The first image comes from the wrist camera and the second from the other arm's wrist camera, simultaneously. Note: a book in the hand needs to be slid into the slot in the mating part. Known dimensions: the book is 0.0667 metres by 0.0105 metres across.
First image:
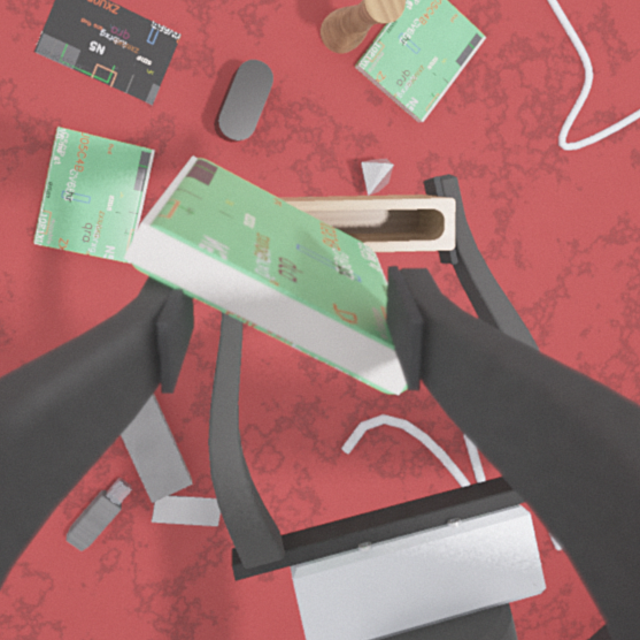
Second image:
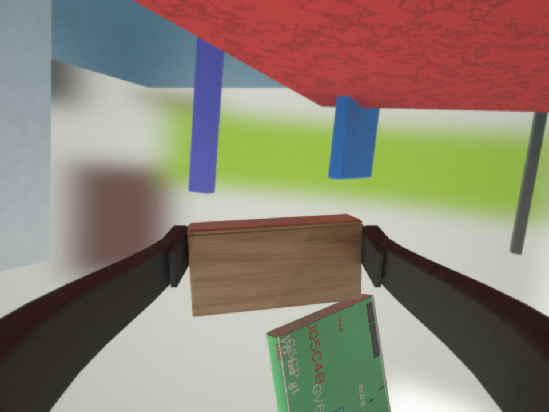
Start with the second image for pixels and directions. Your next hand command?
Tilt the book's tail end 8 deg to the left and 9 deg further from the camera, pivoting on its leading end. Roll it 29 deg anticlockwise, as seen from its tail end. Move the book 2.18 cm to the left and 1.01 cm nearer to the camera. Then slide it straight in.

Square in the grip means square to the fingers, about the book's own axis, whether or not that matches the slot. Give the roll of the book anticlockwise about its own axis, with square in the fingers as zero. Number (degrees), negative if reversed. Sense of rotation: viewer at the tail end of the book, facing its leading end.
-29
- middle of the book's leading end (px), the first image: (281, 217)
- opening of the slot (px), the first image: (348, 226)
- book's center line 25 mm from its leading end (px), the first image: (280, 239)
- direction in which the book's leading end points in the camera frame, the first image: [-0.02, -0.30, 0.95]
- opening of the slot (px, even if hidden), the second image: (277, 299)
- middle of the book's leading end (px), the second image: (324, 312)
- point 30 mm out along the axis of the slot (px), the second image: (278, 361)
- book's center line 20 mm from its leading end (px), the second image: (330, 354)
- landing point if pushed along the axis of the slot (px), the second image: (324, 291)
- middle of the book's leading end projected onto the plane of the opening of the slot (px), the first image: (278, 215)

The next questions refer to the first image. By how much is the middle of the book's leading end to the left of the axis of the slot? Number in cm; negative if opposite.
+2.37
